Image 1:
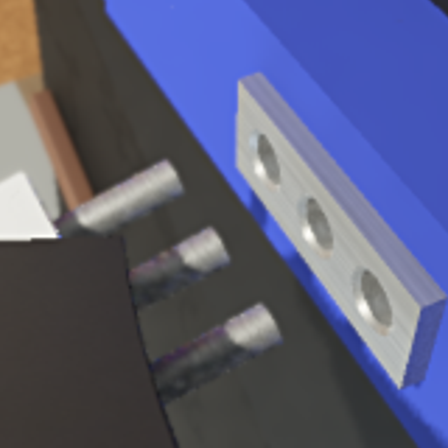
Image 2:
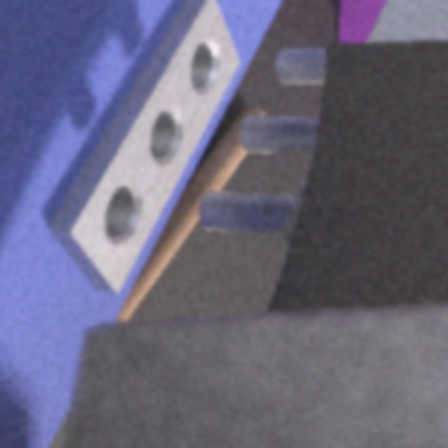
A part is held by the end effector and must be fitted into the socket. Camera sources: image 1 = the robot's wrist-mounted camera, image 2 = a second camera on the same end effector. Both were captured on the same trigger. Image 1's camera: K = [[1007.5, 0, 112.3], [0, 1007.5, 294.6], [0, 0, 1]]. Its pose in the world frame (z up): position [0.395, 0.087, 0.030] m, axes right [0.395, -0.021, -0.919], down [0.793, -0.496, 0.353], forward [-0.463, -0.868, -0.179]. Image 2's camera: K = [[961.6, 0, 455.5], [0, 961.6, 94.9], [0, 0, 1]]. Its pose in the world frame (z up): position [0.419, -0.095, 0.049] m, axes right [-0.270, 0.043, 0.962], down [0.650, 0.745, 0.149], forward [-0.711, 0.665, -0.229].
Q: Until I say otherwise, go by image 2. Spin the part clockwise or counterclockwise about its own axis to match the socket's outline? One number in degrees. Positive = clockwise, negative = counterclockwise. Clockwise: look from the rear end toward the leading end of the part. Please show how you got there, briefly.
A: Across its leading end, its midline runs from [203, 225] to [291, 54]
Matched to the socket, that would run from [204, 226] to [290, 52]
So it's rolled about 2° clockwise
=> -2

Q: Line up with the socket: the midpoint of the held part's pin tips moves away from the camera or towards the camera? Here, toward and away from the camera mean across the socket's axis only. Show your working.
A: Image 2: leading end at [250, 133], socket at [167, 135]
Image 1: leading end at [220, 245], socket at [314, 226]
Let g be the gap along the axis, d the offset away from image 2's camera, and s the offset downward in image 2
s ≈ -2.1 mm
In image 2 it looks 10.0 mm out along the axis: 0.87 g + 0.49 d = 10.0
In image 1 it looks -1.9 mm across the axis (down is positive): -0.94 d + 0.35 s = -1.9
Solving: g = 10.8 mm, d = 1.2 mm
=> towards

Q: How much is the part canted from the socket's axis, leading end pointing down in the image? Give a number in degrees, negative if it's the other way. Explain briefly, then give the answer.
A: Leading end at [250, 133]
10 mm back along its center line: [318, 136]
If it were straight, that would be at [322, 146]
The difference has a component of 8.9 px up in the image
At about 8.01 px/mm, that's 8.9 / 8.01 = 1.1 mm
Its rear end leans asin(1.1 / 10) = 6° that way, so its leading end points down in the image
=> 6

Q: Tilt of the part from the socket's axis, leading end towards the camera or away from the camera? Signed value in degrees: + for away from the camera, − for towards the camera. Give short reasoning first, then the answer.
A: If it were straight, the part would be seen about 65° from end-on
It's seen about 55° from end-on
Its rear end leans 65 - 55 = 10° towards the camera, so its leading end points away from the camera
=> 10
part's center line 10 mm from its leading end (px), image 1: [142, 287]
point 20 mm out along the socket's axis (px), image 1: [155, 288]
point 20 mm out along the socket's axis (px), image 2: [310, 161]
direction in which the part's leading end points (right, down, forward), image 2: [-0.92, -0.02, 0.38]
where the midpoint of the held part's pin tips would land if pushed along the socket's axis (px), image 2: [174, 120]
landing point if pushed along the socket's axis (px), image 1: [304, 213]

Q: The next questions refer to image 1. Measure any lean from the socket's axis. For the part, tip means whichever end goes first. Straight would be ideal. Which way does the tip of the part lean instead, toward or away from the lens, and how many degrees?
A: Toward the lens, 10°
